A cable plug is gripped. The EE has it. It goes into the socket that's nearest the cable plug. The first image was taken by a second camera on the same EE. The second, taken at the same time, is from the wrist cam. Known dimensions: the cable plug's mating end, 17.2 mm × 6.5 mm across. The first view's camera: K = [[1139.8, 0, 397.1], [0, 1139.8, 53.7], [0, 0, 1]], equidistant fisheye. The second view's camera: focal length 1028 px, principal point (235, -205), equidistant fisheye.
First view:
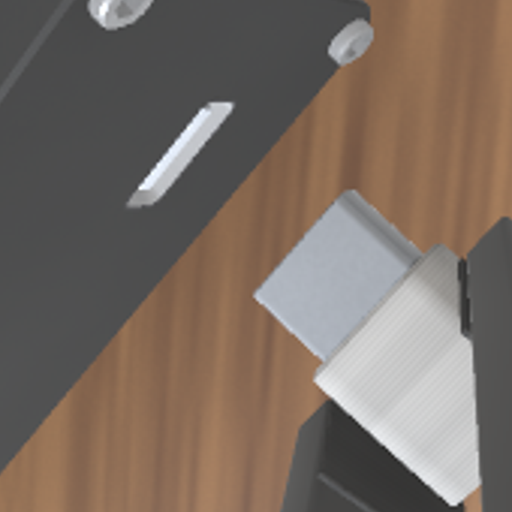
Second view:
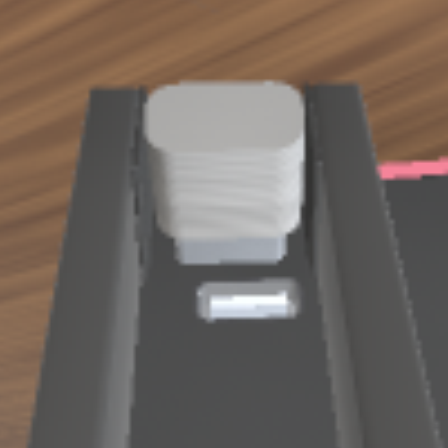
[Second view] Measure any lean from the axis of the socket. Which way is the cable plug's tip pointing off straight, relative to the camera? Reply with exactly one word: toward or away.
toward
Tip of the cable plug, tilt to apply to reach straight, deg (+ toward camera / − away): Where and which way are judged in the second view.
-10°
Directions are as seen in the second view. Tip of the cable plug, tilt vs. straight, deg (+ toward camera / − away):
10°
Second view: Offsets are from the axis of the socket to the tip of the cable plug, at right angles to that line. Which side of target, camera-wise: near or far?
Far.
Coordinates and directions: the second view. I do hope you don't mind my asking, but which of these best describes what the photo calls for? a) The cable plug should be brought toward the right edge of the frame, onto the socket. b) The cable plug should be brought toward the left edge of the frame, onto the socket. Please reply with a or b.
a
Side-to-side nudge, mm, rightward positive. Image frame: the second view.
3 mm
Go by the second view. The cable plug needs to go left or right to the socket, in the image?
Right
